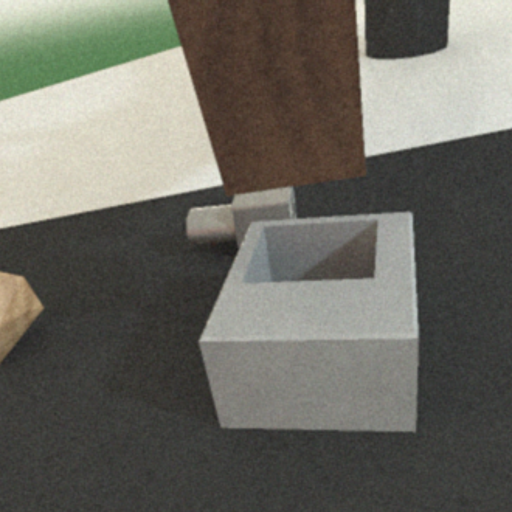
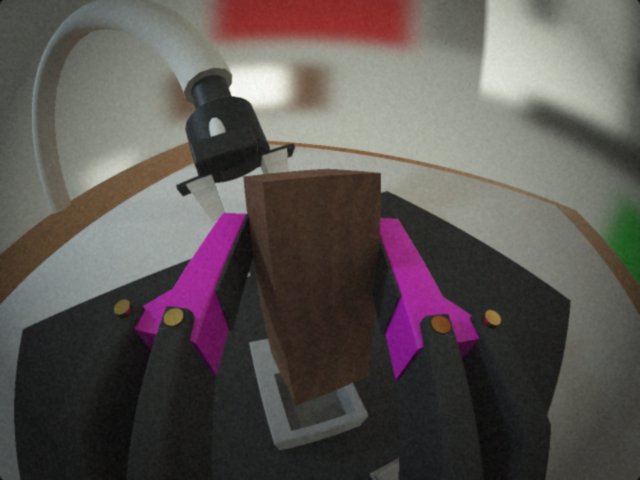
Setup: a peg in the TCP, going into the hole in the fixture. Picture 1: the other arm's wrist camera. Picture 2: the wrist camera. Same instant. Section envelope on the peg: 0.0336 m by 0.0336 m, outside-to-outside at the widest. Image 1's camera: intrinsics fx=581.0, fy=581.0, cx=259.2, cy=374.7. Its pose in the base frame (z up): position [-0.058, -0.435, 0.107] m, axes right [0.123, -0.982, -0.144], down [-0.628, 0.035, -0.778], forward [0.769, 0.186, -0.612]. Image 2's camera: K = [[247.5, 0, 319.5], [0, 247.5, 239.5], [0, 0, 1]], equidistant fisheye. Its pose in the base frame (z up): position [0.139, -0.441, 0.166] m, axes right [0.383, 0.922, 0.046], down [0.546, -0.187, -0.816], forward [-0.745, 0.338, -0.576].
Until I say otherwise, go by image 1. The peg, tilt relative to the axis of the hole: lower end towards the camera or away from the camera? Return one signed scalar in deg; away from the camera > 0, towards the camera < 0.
16
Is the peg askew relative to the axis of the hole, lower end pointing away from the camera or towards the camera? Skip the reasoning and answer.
away
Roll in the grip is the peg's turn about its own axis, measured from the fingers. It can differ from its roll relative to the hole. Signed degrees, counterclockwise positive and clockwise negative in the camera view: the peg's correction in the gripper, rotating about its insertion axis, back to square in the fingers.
-24°
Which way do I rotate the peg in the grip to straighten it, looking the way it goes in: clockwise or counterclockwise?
clockwise
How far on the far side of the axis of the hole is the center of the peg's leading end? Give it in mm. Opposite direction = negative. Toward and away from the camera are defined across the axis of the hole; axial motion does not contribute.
-2.4
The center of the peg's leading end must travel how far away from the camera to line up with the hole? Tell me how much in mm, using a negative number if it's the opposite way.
2.4
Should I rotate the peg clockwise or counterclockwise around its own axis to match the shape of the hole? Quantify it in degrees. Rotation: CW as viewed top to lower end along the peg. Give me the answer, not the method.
clockwise, 6 degrees
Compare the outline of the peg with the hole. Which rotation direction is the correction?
Clockwise
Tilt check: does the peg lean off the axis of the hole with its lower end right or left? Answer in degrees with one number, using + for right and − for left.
3
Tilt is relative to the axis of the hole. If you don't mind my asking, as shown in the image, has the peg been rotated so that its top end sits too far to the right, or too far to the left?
Its top end sits 3° too far to the left.
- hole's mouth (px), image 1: (313, 249)
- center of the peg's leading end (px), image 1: (294, 144)
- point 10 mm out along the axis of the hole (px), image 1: (310, 217)
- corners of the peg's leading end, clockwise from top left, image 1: (233, 117), (356, 96), (366, 175), (226, 196)
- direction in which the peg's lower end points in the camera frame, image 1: [0.20, 0.56, 0.80]
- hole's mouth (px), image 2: (313, 393)
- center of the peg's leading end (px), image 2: (316, 365)
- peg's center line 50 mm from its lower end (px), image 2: (309, 267)
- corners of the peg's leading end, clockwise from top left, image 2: (271, 353), (332, 333), (368, 375), (295, 405)
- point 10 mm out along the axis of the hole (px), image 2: (313, 387)
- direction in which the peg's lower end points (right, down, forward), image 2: [0.04, 0.94, 0.33]
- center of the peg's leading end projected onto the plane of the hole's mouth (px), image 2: (314, 388)
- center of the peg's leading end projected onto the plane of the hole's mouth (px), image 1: (306, 254)
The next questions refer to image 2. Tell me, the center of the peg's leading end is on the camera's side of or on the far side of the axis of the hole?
far side
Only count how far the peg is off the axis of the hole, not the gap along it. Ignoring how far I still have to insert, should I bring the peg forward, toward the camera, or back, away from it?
I should bring it forward.
